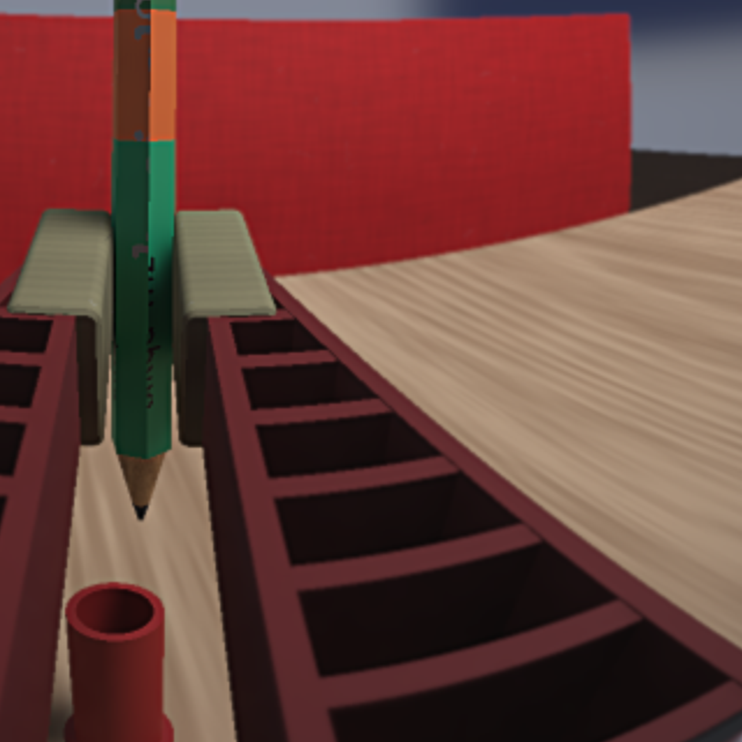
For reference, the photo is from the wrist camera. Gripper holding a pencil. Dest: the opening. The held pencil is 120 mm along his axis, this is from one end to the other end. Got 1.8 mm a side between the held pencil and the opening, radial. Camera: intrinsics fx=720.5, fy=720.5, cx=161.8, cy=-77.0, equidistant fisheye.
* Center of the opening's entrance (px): [114, 610]
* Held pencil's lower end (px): [140, 519]
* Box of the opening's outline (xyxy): [75, 588, 154, 634]
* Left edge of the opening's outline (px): [75, 609]
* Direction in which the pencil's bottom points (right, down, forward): [-0.01, 0.98, -0.20]
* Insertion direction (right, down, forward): [-0.01, 0.98, -0.19]
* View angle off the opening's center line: 47°
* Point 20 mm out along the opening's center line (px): [112, 521]
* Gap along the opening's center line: 22 mm
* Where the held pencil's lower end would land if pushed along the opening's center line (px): [141, 618]
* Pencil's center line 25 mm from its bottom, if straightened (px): [140, 376]
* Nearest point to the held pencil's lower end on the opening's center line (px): [112, 512]
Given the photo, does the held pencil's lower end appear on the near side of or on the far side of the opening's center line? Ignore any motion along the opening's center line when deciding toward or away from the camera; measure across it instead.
Near side
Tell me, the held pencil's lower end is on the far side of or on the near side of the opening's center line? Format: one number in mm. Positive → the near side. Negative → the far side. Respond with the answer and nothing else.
2
